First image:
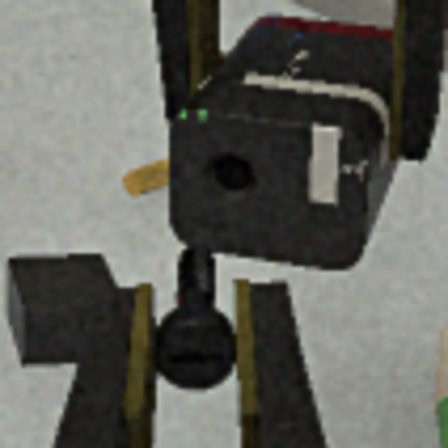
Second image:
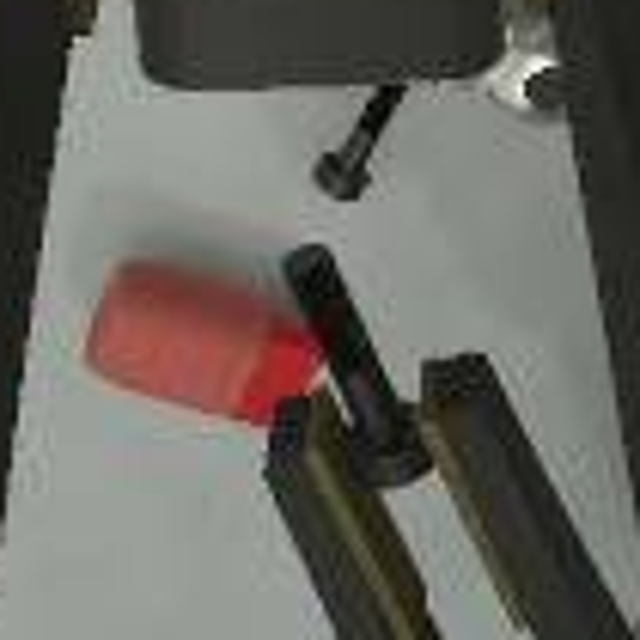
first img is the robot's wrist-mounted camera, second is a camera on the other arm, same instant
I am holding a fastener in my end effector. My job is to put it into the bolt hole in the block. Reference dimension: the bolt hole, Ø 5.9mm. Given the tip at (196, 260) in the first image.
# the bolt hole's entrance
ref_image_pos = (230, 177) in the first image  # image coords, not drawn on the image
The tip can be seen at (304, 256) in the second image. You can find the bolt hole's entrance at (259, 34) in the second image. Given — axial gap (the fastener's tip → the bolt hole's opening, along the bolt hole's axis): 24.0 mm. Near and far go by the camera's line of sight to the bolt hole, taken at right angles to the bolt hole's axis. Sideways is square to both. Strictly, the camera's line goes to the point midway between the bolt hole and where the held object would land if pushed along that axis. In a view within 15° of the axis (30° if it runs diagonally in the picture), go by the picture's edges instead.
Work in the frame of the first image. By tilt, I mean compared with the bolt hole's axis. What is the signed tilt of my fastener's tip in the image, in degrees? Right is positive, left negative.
-13°
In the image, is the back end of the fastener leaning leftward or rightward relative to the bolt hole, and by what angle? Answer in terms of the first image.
Rightward, 13°
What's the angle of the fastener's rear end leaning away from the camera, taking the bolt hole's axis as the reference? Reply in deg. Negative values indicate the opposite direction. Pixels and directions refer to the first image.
-13
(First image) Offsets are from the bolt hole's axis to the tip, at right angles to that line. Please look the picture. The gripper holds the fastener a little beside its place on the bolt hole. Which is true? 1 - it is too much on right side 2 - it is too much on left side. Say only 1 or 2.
1
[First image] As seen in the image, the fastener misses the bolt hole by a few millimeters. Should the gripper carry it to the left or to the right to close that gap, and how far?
To the left, 2 mm
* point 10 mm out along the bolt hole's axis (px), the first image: (210, 207)
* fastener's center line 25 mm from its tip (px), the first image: (195, 355)
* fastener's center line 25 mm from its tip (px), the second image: (397, 457)
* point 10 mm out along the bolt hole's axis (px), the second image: (267, 132)
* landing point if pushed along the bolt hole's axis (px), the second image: (287, 31)
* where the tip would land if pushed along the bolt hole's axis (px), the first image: (246, 181)
